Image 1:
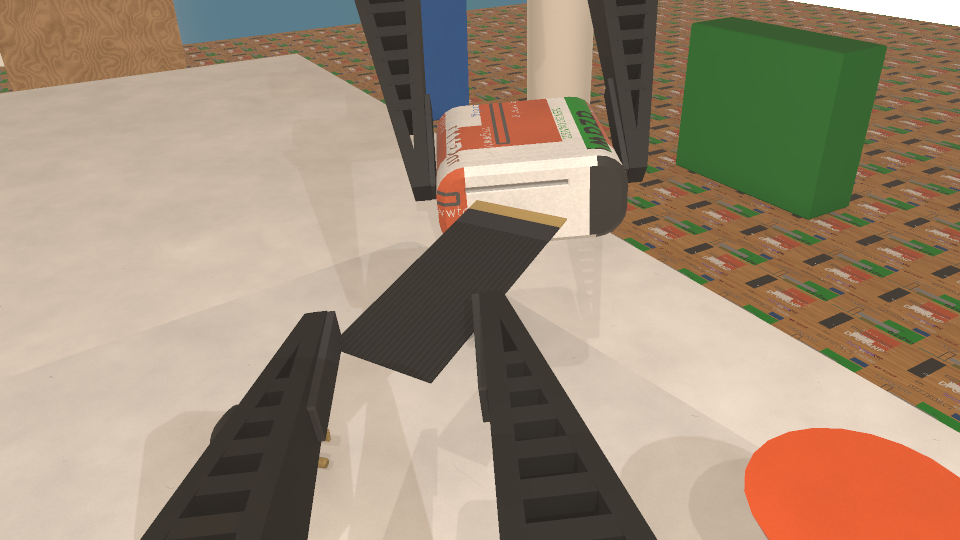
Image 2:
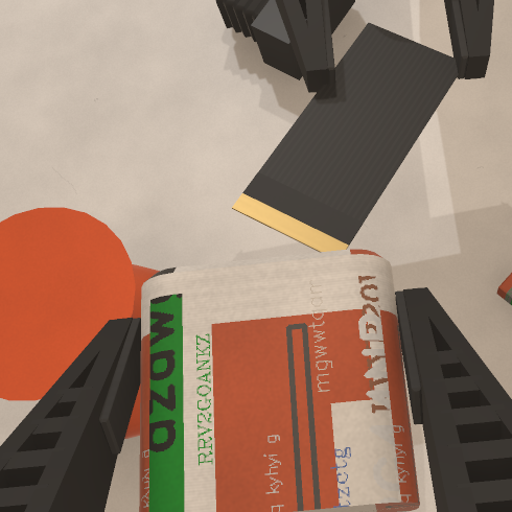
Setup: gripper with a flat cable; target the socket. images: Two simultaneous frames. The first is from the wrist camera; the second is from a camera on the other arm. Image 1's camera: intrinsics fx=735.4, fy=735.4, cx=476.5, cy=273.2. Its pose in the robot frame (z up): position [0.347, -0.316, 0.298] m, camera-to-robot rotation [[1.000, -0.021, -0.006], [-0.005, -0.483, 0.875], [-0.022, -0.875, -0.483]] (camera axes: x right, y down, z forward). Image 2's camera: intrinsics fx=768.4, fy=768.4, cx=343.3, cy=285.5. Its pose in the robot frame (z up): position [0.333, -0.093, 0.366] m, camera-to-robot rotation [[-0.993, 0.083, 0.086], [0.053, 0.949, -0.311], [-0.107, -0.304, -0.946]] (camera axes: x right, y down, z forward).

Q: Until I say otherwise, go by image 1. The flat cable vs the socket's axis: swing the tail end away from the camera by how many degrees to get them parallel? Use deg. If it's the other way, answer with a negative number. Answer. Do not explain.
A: -1
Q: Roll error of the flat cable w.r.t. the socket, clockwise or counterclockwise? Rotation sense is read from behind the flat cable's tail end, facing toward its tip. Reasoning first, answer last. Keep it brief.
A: Across its tip, its midline runs from [478, 201] to [564, 218]
Matched to the socket, that would run from [478, 199] to [564, 220]
So it's rolled about 2° counterclockwise
Answer: counterclockwise
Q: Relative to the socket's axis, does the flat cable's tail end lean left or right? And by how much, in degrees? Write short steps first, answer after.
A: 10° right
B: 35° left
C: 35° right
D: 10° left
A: Tip at [520, 209]
50 mm back along its center line: [402, 338]
If it were straight, that would be at [546, 331]
The difference has a component of 146.5 px left
At about 5.15 px/mm, that's 146.5 / 5.15 = 28.4 mm
Its tail end leans asin(28.4 / 50) = 35° that way, so its tip points right
Answer: B
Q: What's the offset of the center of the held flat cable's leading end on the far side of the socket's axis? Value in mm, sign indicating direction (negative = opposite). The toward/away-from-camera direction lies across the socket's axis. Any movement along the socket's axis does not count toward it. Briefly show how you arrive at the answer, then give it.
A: Image 1: tip at [520, 209], socket at [516, 186]
Image 2: tip at [284, 234], socket at [285, 263]
Let g be the gap along the axis, d the offset away from image 1's camera, and s the offset to the right in image 1
s ≈ -0.3 mm
In image 1 it looks 5.6 mm out along the axis: 0.44 g + 0.9 d = 5.6
In image 2 it looks 5.9 mm out along the axis: 0.92 g - 0.4 d + 0.02 s = 5.9
Solving: g = 7.5 mm, d = 2.5 mm
Answer: 2.5
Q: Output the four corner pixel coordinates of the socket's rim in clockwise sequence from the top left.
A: [465, 188], [568, 179], [568, 184], [465, 193]
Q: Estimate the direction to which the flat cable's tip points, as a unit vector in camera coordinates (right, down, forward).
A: [0.51, -0.57, 0.64]
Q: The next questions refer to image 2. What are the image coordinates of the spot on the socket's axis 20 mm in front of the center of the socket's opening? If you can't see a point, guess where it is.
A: [279, 173]
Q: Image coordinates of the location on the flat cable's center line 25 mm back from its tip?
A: [345, 145]
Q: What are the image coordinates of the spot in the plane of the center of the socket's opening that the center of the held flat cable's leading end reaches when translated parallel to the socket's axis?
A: [286, 269]
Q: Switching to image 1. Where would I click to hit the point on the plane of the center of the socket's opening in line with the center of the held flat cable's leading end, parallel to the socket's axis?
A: [517, 195]
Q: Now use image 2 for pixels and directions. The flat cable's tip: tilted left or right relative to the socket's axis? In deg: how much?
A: 35° left
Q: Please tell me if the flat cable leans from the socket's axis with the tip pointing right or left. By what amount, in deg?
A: 35° left
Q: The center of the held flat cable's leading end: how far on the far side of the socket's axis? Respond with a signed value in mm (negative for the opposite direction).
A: 2.6
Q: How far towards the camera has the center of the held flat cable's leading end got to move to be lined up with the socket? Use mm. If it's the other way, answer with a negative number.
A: 2.6
